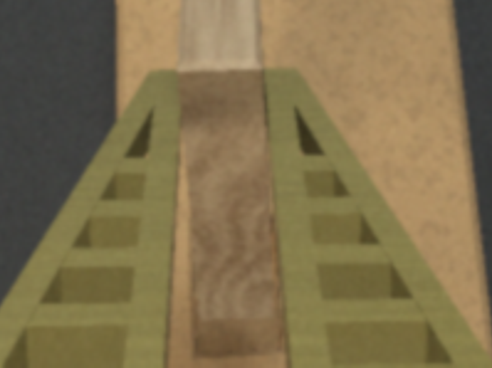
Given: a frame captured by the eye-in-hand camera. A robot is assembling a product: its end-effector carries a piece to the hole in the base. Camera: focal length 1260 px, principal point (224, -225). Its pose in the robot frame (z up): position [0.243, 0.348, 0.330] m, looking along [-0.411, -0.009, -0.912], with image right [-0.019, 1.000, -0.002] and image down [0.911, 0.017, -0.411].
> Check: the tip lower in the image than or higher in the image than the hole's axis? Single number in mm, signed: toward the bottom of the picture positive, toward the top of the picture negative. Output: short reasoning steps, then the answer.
Tip at (236, 273), hole at (236, 284)
Gap along the axis ≈ 14.1 mm
Pushed straight in, it lands at (236, 277)
Its miss has a component of 6.7 px toward the top of the picture
Scale that way ≈ 6.82 px/mm
Offset = 6.7 / 6.82 = 1.0 mm
=> -1.0
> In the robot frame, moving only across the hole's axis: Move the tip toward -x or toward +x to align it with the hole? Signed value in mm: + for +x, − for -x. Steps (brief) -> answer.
Move to the right ≈ 0.0 mm, along [-0.02, 1.00, 0.00]
Move toward the bottom of the picture ≈ 1.0 mm, along [1.00, 0.02, 0.00]
x: 0.0 × -0.02 + 1.0 × 1.0 = 1.0 mm
=> 1.0
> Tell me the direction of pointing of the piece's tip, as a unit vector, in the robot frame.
[0.57, 0.06, -0.82]
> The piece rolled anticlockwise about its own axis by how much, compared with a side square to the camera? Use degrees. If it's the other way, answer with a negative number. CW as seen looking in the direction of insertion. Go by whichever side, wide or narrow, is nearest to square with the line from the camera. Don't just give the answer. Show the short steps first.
Across its tip, its midline runs from (207, 274) to (266, 272)
Square to the camera, that would run from (207, 275) to (266, 270)
So it's rolled about 3° clockwise
=> -3
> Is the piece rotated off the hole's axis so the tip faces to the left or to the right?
right
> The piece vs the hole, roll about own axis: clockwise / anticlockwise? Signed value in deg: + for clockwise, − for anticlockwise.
2
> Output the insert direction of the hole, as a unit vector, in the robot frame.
[0.00, 0.00, -1.00]
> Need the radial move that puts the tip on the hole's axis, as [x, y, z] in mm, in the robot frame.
[1.0, 0.1, 0.0]
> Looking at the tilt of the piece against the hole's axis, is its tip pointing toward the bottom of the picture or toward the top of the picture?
down
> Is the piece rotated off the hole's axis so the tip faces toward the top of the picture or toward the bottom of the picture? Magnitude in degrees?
34° down
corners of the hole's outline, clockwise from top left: (192, 222), (275, 218), (282, 348), (196, 353)
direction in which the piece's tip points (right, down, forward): [0.05, 0.85, 0.52]
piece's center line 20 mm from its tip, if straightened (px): (237, 265)
